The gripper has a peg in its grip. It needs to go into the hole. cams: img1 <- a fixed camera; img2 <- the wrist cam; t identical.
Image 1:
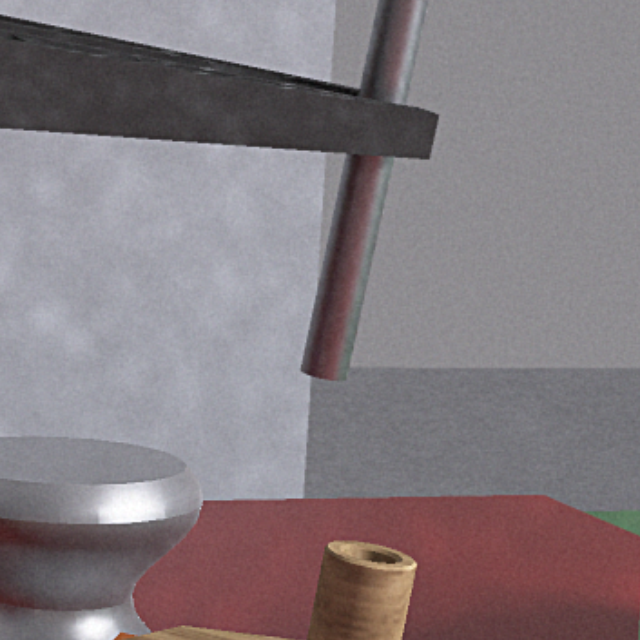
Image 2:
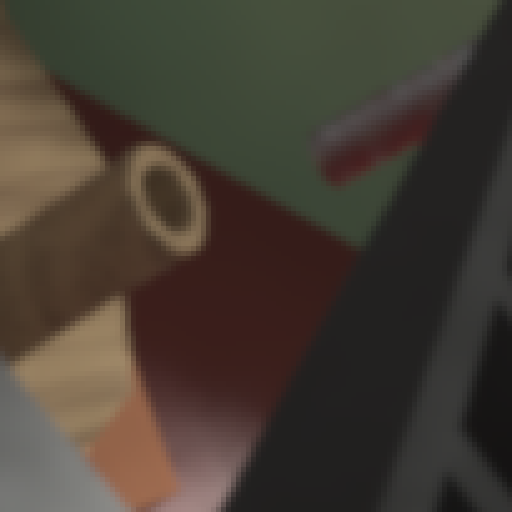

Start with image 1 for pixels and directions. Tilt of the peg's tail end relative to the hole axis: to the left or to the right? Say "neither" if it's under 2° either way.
neither

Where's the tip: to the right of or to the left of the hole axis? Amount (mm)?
Left, 11 mm
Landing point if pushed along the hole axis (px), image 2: (139, 276)
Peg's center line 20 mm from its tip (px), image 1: (354, 231)
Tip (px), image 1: (323, 374)
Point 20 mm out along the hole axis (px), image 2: (309, 106)
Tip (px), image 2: (327, 157)

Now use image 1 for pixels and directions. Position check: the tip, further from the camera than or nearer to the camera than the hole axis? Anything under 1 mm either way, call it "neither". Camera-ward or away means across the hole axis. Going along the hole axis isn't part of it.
Nearer
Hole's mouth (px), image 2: (168, 196)
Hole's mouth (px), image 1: (371, 553)
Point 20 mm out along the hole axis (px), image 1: (398, 416)
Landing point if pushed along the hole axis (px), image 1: (289, 549)
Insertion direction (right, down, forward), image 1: [-0.17, 0.96, 0.21]

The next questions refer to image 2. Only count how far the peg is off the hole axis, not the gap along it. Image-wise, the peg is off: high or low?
Low

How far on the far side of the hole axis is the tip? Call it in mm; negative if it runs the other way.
-12

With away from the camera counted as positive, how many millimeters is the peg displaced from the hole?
-12 mm
